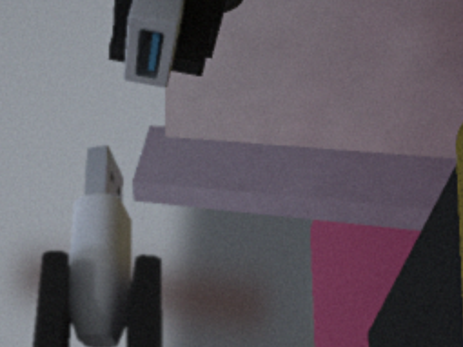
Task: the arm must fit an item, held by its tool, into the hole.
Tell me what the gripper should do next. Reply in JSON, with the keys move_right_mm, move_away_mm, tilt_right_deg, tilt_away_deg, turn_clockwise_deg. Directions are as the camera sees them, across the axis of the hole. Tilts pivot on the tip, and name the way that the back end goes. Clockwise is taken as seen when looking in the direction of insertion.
{"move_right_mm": 3.2, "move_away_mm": -10.6, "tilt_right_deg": -10, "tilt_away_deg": 1, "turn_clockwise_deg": 18}
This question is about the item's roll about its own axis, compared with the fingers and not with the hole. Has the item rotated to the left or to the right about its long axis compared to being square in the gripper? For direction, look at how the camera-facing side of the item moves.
Left
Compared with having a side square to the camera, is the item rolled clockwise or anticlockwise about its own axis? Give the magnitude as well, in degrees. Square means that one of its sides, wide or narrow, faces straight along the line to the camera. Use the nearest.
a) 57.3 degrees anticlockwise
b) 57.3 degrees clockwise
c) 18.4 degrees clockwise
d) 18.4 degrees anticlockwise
d
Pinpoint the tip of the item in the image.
(106, 162)
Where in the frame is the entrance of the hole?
(148, 55)
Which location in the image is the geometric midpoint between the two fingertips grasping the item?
(101, 277)
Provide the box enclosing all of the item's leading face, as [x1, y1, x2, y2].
[86, 144, 123, 179]
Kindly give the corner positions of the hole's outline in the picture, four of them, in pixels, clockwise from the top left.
(139, 28), (164, 32), (157, 79), (134, 75)
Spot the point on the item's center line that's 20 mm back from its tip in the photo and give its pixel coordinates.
(102, 247)
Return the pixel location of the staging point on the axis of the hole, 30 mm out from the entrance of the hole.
(121, 166)
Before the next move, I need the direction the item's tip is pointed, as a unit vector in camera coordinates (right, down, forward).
[0.03, -0.89, 0.46]
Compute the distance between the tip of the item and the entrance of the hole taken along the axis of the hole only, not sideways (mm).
22.5
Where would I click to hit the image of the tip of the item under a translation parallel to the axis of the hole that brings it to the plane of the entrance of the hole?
(126, 86)
